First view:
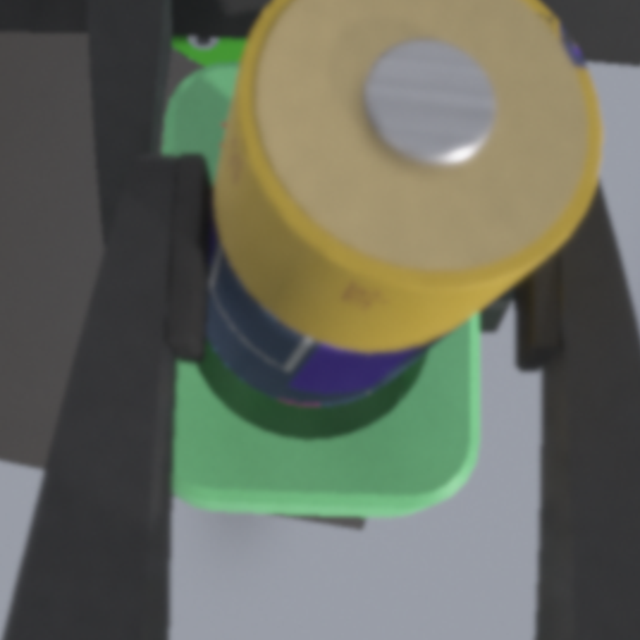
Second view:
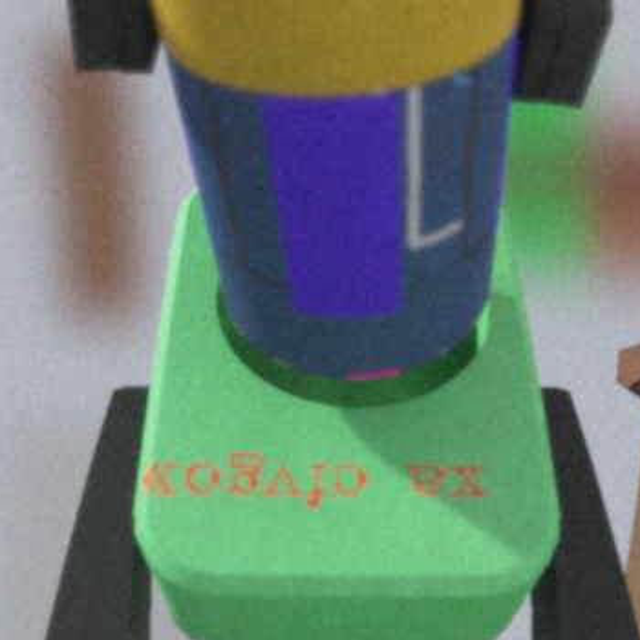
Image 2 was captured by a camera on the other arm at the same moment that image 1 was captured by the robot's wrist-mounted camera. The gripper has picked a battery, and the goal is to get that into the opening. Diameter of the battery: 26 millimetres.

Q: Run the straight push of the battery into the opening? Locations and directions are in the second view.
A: Not yet. Tilt the battery's back end 5° right, pivoting on its leading end. Shift the battery 2 mm farther from the camera. Then guide it straight in.
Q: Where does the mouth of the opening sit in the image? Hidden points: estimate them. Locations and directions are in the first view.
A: [310, 316]
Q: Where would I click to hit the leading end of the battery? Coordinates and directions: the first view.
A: [313, 290]
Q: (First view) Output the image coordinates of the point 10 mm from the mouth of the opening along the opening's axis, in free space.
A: [317, 294]
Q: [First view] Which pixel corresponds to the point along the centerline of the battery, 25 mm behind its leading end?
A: [357, 219]
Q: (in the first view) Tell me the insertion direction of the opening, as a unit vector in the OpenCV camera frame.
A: [-0.08, 0.27, 0.96]
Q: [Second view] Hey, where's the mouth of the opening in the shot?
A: [353, 294]
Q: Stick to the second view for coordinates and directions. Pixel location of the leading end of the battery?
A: [356, 274]
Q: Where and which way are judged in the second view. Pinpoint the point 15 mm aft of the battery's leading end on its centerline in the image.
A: [348, 154]
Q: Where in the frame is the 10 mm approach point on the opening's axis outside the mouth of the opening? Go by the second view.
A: [357, 224]
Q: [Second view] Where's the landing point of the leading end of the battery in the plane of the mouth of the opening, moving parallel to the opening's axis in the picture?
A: [354, 307]
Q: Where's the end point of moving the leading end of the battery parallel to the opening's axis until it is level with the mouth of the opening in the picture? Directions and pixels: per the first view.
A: [310, 301]
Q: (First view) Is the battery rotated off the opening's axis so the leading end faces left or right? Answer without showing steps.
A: Left
